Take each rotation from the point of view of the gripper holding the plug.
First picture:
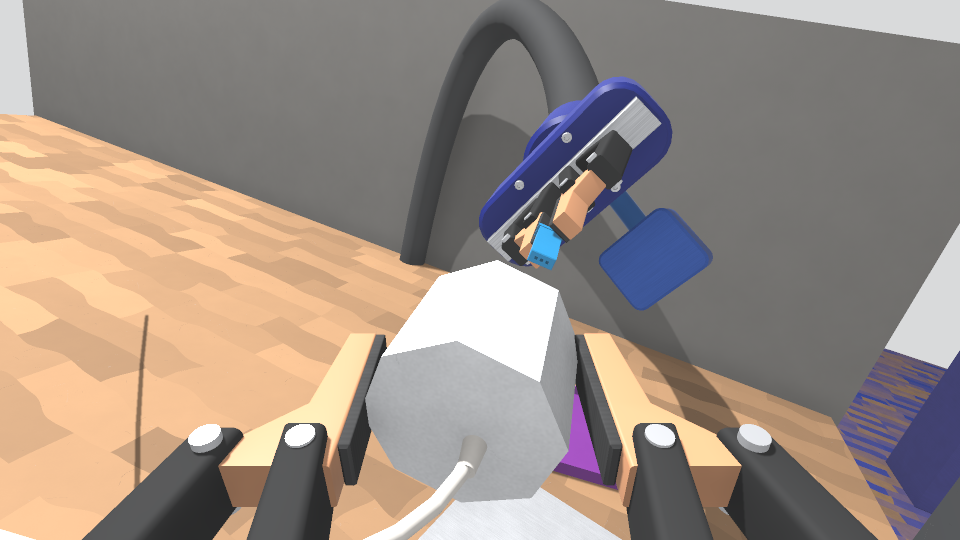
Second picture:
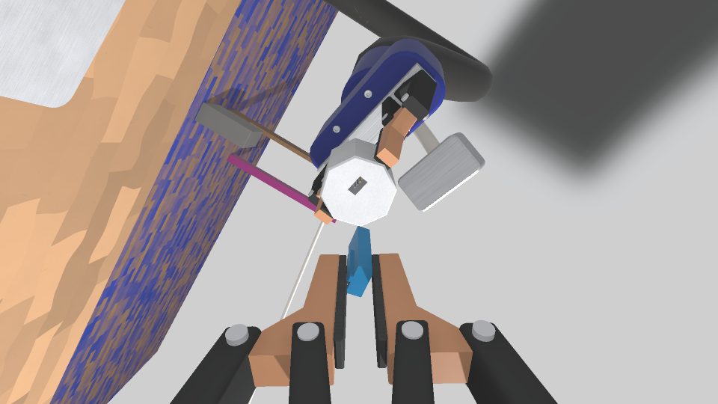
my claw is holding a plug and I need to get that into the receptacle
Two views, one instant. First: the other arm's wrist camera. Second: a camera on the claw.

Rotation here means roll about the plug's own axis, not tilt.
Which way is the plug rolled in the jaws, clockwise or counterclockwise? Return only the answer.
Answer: Clockwise
